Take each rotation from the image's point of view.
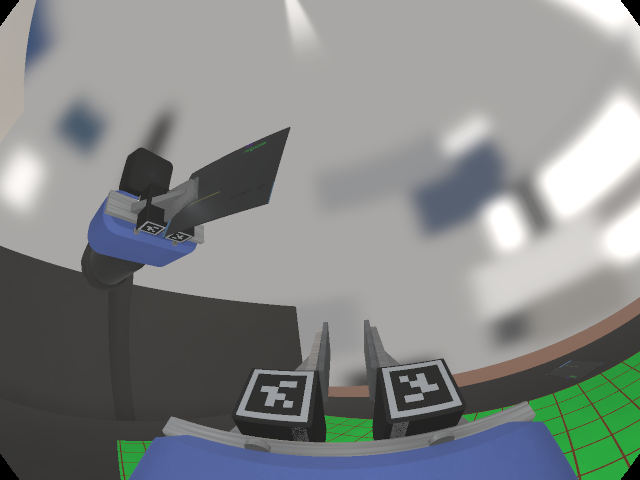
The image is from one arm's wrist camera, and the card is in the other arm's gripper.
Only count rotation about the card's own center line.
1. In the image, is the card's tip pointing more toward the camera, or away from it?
Toward
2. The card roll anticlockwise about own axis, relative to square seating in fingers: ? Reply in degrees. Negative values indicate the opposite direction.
-16
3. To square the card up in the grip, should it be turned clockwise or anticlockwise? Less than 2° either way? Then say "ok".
Anticlockwise
